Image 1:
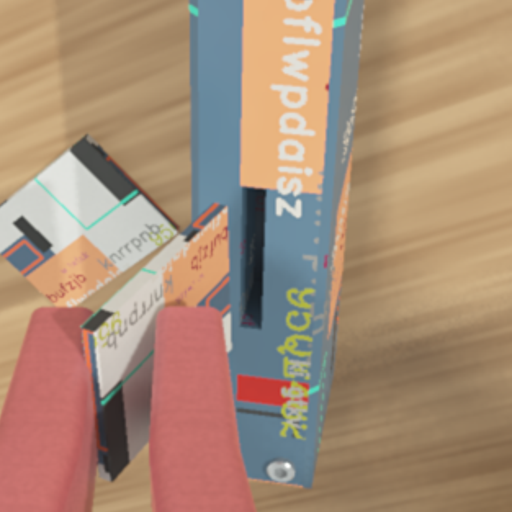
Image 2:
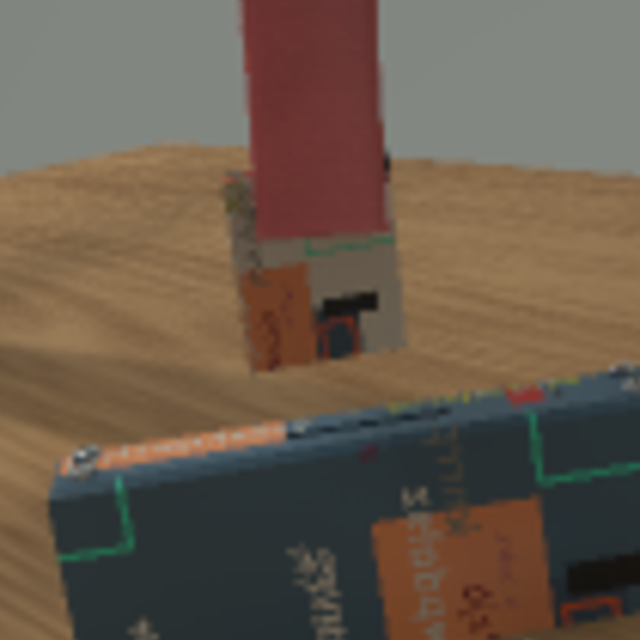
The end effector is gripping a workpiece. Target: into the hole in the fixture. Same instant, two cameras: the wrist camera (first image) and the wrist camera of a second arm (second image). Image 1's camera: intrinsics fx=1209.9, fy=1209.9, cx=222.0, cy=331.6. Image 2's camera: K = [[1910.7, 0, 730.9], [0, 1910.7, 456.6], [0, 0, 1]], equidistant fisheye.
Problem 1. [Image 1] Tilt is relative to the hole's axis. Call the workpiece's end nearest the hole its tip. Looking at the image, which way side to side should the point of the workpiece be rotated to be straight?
Left

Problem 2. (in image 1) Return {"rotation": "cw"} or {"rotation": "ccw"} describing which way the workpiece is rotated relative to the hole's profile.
{"rotation": "ccw"}

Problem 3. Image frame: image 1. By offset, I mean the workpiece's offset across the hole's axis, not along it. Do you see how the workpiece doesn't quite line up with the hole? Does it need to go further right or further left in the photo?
It needs to go further right.

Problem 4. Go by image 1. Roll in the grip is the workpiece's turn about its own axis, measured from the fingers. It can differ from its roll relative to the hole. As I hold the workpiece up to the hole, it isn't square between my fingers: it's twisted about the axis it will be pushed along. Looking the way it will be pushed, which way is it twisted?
Counterclockwise

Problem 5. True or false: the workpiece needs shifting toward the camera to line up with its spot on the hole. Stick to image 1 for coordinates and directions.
False

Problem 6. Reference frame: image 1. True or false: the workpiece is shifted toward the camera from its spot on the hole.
True

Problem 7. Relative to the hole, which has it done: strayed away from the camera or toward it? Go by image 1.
toward
